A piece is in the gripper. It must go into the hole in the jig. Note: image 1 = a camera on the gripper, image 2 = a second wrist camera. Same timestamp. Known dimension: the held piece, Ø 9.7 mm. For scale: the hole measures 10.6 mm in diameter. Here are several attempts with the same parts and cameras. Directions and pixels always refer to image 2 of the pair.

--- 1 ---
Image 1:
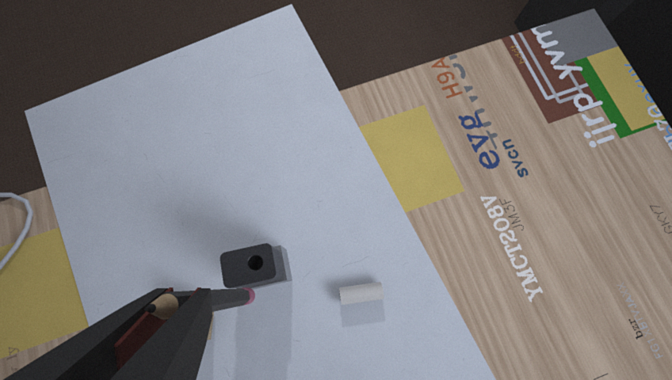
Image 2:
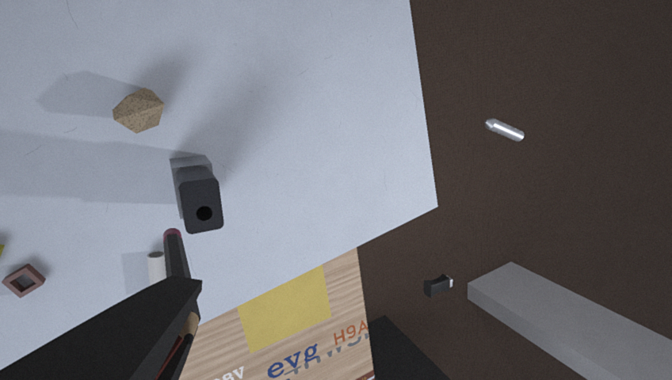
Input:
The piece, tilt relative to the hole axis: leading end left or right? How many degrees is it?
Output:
left, 1 degree

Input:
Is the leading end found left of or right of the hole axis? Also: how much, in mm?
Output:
left, 21.4 mm

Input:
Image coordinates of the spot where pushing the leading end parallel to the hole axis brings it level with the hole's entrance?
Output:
(169, 217)

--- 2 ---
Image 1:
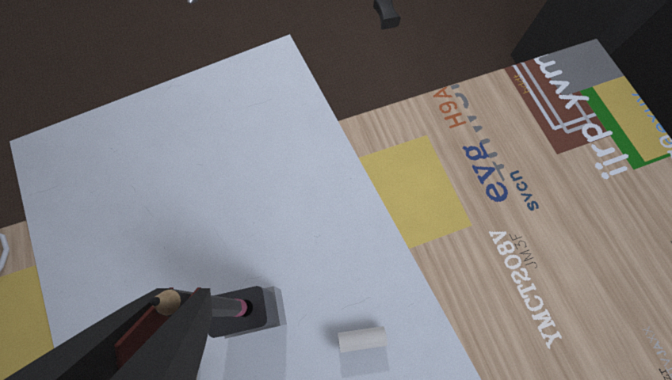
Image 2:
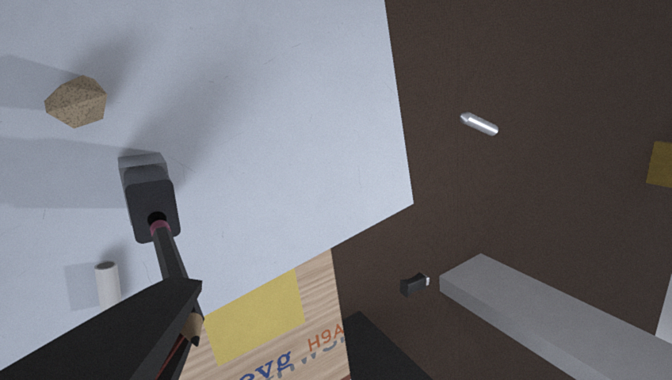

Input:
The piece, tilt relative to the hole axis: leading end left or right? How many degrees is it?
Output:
0 degrees

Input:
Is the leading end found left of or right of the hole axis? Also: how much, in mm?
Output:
0.0 mm

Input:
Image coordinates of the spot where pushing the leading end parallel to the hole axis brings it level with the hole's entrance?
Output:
(157, 220)

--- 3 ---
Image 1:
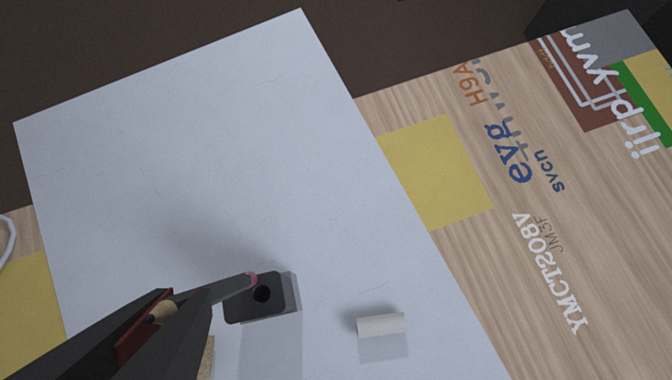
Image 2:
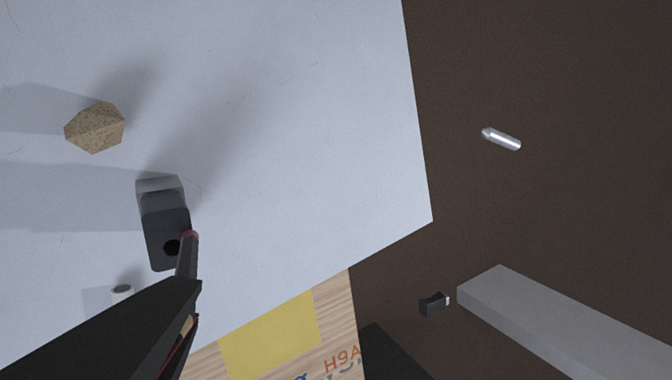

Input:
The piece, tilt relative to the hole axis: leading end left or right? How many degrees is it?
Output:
right, 8 degrees

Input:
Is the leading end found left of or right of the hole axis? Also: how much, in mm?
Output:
right, 10.5 mm

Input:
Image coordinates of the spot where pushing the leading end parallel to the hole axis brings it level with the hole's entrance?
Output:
(190, 236)

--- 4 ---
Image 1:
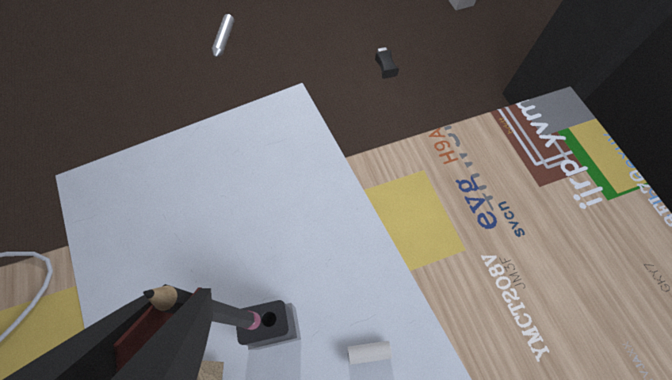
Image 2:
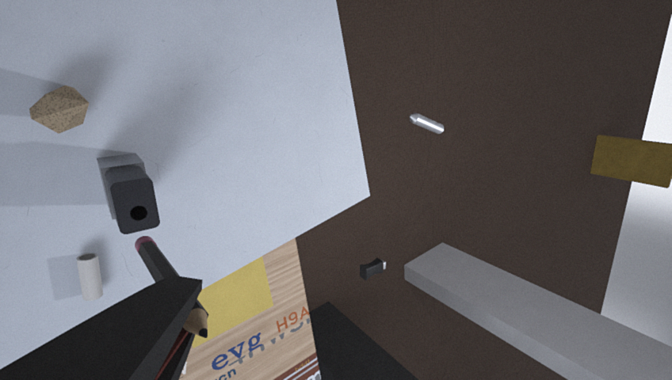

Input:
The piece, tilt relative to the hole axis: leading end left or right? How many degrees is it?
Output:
left, 3 degrees

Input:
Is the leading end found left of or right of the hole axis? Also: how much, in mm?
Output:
left, 4.8 mm

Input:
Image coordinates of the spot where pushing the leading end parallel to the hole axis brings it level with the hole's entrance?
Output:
(130, 213)

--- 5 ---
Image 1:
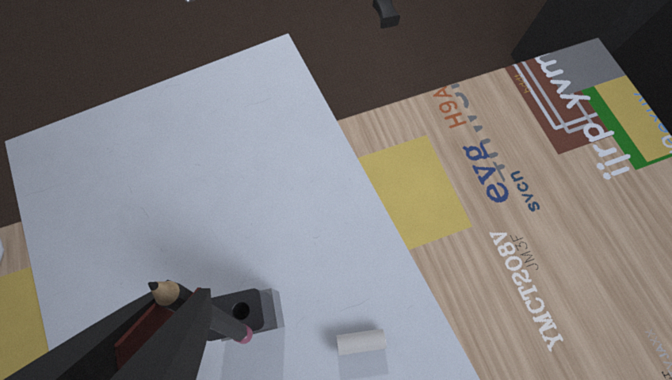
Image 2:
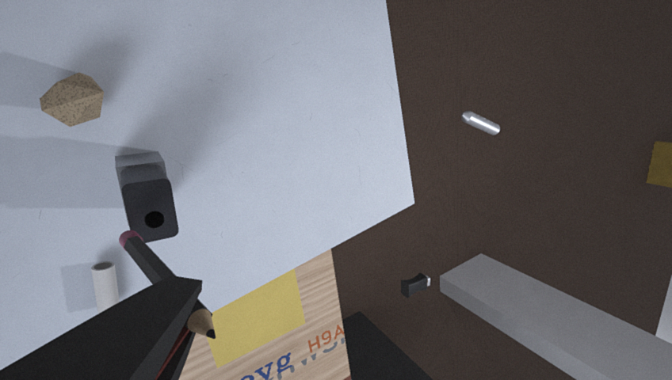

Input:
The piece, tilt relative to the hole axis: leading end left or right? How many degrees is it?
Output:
left, 11 degrees

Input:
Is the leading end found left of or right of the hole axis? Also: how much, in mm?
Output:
left, 14.4 mm

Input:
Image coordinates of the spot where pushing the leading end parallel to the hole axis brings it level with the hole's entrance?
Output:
(127, 230)

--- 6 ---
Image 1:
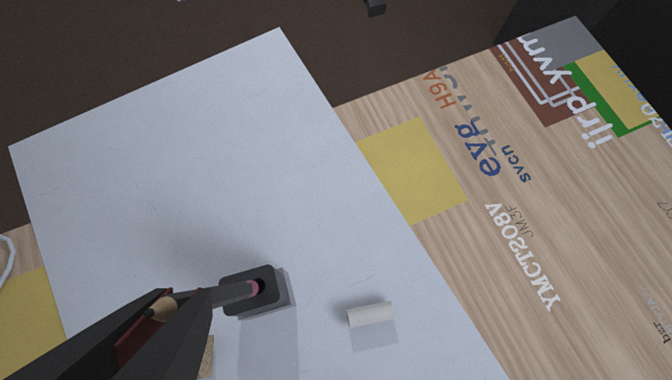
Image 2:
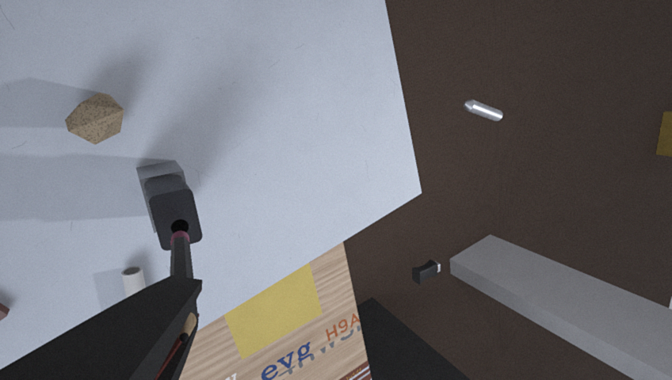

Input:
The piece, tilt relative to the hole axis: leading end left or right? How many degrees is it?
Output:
right, 5 degrees

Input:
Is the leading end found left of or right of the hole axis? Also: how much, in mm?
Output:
left, 2.4 mm

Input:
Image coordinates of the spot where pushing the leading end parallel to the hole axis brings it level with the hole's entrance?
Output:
(175, 228)
